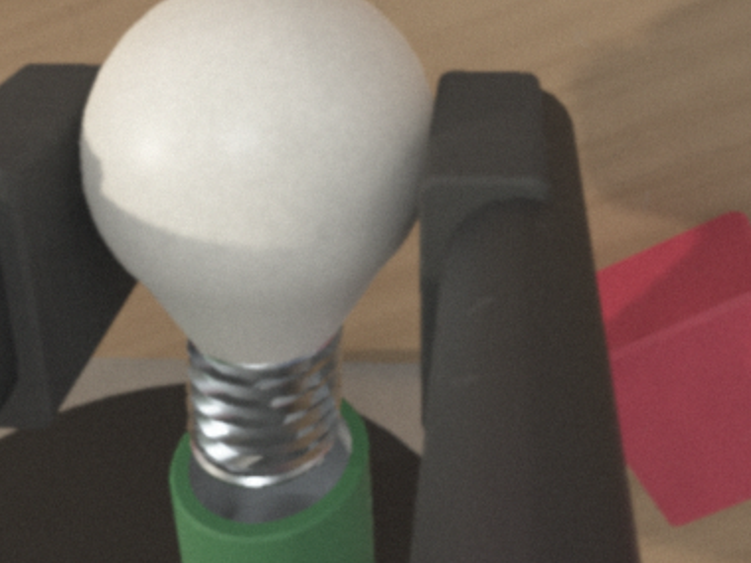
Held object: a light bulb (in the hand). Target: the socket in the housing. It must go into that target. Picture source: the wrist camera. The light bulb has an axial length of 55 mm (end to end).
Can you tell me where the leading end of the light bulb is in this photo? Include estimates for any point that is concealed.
(265, 431)
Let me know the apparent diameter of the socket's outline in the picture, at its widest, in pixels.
168 px
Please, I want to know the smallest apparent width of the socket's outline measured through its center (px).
124 px
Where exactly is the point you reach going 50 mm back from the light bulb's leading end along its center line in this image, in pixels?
(267, 26)
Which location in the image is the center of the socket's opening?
(271, 452)
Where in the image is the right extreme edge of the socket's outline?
(350, 434)
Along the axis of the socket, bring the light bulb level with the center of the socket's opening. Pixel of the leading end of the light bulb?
(266, 443)
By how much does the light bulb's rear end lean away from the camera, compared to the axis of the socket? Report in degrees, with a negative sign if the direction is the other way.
+0.7
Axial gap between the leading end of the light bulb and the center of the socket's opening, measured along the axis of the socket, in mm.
2 mm
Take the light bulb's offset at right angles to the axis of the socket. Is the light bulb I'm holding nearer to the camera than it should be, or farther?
It's farther than it should be.
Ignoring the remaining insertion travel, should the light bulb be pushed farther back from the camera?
No.
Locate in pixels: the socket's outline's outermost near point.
(278, 520)
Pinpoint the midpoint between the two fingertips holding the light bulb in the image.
(286, 178)
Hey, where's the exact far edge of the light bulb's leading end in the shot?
(260, 383)
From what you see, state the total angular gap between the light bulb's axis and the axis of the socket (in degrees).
4.6°
